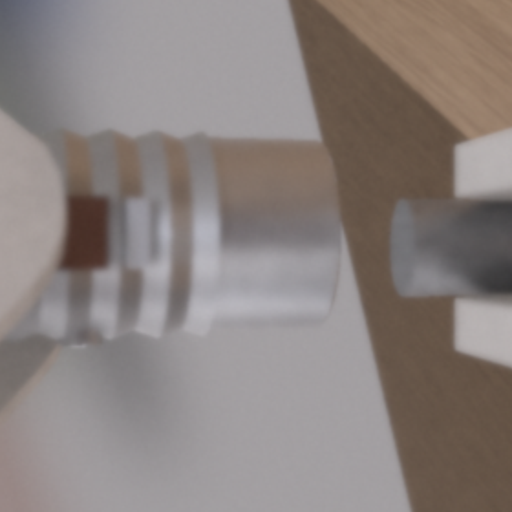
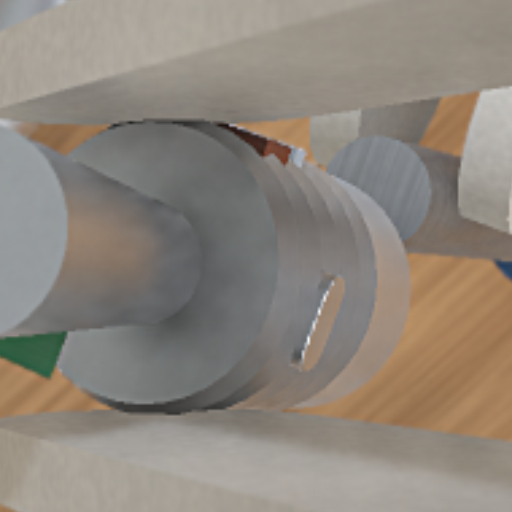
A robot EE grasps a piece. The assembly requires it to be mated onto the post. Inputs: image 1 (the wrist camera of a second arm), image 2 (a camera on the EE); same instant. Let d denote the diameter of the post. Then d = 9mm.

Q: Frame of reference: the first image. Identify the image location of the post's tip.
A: (402, 247)
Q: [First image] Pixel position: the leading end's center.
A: (317, 233)
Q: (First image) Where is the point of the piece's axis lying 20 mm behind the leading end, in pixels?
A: (104, 234)
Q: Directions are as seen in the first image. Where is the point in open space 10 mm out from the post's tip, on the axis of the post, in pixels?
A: (295, 247)
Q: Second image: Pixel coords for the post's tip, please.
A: (374, 192)
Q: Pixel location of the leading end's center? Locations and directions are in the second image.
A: (295, 289)
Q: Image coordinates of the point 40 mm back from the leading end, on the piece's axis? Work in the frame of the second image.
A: (76, 250)
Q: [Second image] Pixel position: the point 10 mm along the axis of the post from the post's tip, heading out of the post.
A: (333, 185)
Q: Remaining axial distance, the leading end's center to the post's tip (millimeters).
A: 6.3 mm
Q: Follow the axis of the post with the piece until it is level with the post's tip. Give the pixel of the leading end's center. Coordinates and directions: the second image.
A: (322, 289)
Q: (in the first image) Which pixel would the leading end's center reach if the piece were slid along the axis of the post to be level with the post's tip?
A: (379, 233)
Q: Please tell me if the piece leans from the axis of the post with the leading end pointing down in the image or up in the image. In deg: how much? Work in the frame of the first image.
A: 0 deg
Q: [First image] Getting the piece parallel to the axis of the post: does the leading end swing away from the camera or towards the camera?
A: Towards
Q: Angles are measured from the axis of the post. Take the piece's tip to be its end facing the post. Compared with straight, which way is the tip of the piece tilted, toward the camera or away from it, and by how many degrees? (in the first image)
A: Away from the camera, 3°
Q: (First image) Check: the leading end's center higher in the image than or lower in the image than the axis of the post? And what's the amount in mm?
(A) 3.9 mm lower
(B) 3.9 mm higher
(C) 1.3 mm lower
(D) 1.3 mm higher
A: D
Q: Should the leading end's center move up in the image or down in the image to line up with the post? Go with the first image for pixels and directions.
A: Down
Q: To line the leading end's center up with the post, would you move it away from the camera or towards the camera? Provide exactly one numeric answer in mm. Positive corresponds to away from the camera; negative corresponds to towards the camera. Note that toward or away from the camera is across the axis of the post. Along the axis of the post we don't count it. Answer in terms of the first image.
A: -8.7
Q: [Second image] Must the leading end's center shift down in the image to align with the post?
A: No
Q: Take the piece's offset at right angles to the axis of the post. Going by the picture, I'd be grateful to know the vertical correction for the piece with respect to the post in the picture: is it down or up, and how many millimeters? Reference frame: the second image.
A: Up, 8.1 mm
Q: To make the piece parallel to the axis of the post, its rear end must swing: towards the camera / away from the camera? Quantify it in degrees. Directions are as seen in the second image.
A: Away, 1 deg
